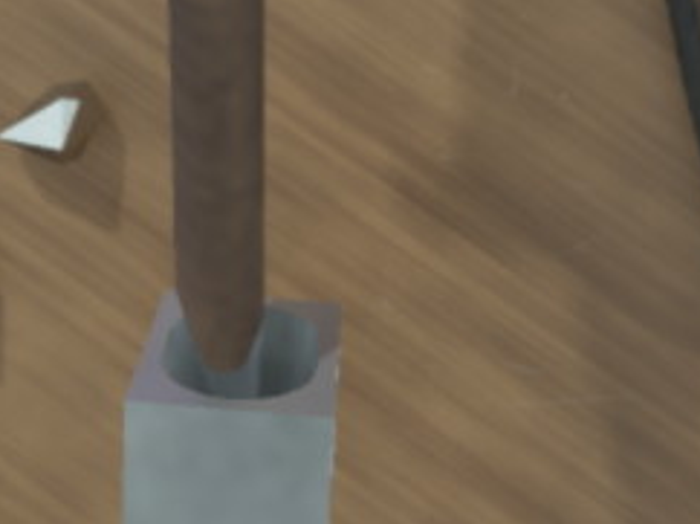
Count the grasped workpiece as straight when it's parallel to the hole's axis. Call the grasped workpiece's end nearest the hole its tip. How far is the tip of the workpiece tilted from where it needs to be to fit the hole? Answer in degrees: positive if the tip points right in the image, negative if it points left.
+2.3°
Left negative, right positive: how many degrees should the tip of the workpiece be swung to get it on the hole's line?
-2.3°
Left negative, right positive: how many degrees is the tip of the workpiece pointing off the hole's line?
2.3°
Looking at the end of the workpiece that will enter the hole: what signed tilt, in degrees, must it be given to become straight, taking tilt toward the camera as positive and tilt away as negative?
4.5°
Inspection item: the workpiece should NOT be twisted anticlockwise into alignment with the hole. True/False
True
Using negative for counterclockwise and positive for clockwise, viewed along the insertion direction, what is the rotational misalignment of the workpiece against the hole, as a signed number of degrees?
-23.5°
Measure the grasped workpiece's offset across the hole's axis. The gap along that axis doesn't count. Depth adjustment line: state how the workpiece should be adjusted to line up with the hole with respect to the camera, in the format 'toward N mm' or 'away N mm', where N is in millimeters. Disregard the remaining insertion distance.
away 5 mm
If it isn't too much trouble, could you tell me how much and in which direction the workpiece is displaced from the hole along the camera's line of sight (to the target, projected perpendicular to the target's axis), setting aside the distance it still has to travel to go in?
5 mm toward the camera
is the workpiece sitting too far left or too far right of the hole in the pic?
too far left
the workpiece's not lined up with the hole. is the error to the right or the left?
to the left
